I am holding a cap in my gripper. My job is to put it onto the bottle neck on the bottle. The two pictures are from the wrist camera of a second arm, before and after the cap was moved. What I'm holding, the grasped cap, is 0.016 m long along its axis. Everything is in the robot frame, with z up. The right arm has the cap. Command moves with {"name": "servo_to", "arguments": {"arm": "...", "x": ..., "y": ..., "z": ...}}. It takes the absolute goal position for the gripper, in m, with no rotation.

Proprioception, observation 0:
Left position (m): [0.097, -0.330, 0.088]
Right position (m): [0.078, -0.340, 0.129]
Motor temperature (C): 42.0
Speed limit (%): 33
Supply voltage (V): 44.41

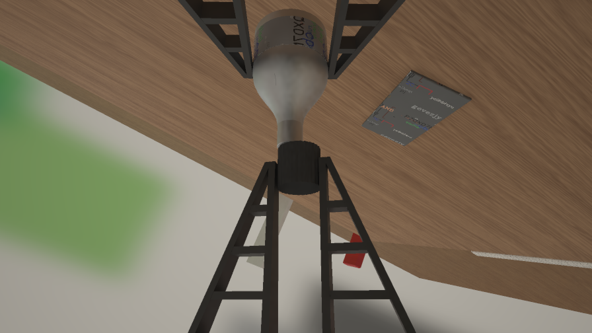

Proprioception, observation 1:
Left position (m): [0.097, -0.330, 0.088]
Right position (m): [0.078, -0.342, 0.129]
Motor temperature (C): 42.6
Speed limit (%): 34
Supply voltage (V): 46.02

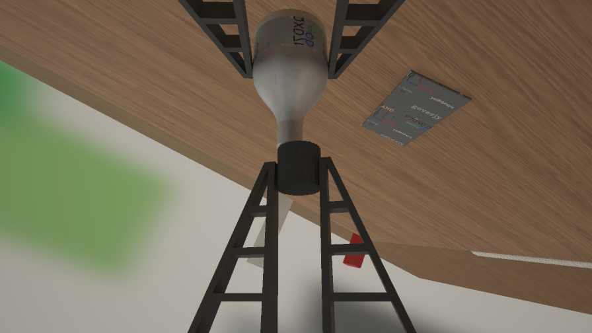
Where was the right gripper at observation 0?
[0.078, -0.340, 0.129]
